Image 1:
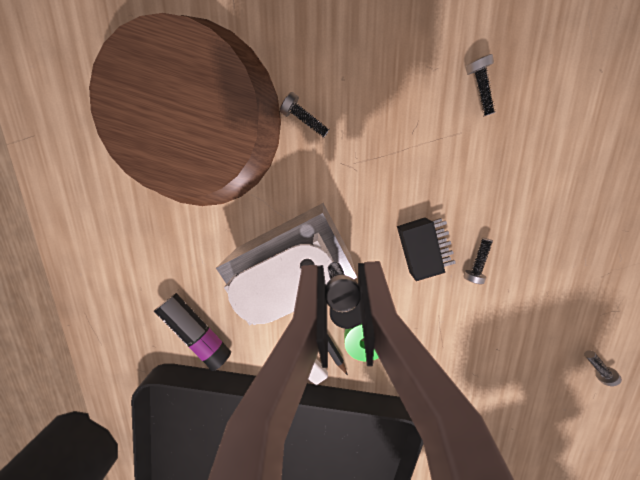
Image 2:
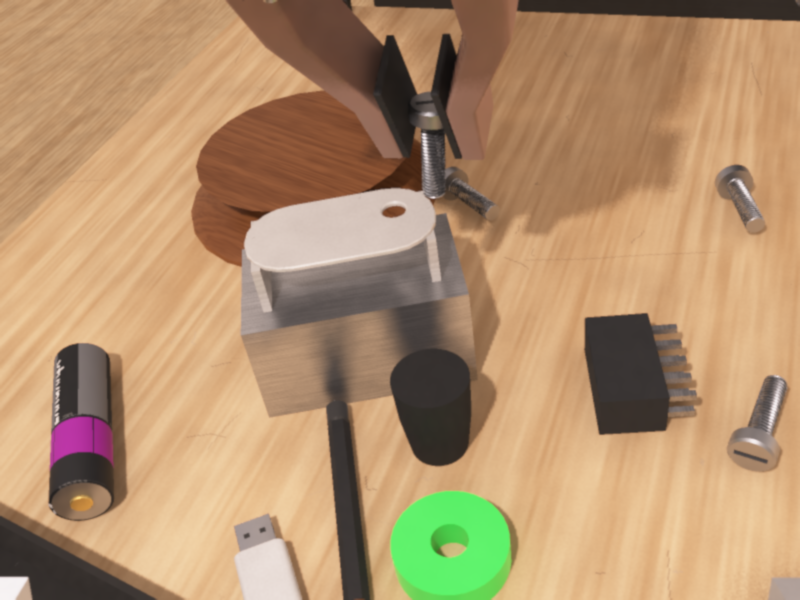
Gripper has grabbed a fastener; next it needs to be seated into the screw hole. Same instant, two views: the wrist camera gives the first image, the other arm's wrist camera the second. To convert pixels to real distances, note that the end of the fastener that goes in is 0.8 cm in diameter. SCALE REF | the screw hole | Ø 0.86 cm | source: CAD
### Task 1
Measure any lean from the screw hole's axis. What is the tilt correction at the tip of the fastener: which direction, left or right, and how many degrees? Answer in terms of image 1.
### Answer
Right, 4°
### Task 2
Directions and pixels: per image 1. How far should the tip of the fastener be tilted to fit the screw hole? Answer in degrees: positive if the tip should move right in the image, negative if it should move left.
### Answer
+4°
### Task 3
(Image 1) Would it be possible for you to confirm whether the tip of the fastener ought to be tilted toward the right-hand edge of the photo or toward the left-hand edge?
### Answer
It ought to be tilted toward the right-hand edge.
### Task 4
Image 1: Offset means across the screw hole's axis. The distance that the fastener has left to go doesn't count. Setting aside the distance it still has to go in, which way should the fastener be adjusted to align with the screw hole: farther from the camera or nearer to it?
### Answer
Farther
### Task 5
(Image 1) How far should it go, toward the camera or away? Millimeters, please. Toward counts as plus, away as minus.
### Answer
-2.6 mm
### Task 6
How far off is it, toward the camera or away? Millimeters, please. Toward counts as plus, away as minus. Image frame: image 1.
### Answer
+2.6 mm
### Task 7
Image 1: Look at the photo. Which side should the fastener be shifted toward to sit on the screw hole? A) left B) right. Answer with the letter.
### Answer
A
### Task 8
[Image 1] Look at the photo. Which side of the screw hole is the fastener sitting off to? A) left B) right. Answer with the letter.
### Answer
B
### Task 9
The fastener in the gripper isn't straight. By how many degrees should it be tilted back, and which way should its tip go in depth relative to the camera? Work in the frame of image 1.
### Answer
2°, tip toward the camera
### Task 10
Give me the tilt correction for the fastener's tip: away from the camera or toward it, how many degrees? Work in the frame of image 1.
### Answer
Toward the camera, 2°
